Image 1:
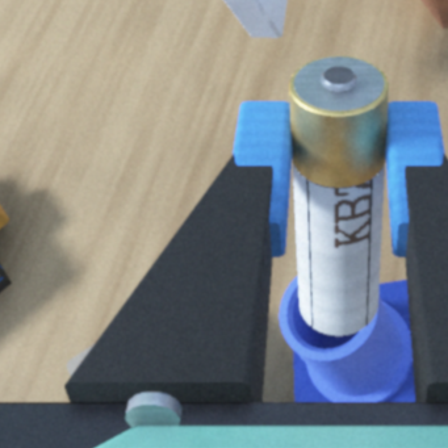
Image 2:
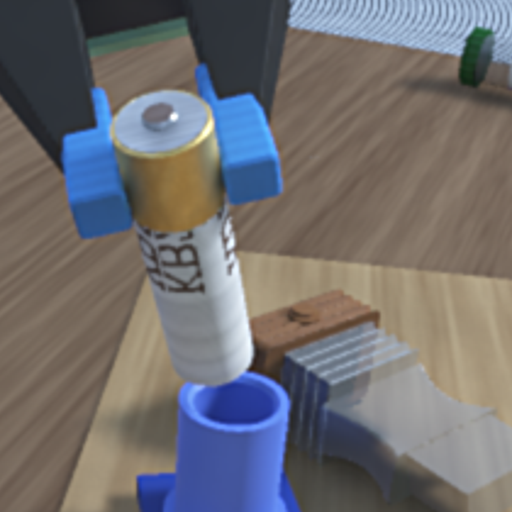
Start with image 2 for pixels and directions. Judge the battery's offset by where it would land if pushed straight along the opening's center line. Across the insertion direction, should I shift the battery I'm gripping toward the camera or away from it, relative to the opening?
I should shift it toward the camera.
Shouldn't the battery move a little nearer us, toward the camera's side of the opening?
Yes
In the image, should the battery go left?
No
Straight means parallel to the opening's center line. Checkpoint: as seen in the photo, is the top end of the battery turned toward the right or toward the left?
left
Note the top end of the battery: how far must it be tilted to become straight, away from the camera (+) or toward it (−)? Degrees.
19.6°
